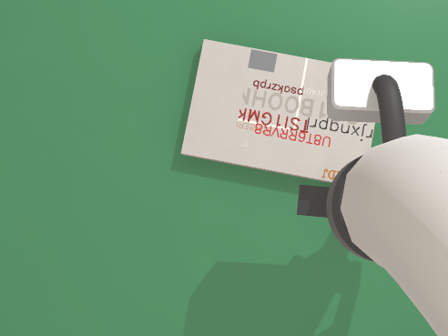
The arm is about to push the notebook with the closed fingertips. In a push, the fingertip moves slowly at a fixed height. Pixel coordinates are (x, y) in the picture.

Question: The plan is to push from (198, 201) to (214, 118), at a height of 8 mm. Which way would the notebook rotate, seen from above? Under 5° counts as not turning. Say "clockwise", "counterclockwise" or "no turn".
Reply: clockwise

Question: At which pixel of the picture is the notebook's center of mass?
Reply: (282, 113)

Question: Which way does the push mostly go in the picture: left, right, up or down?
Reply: up
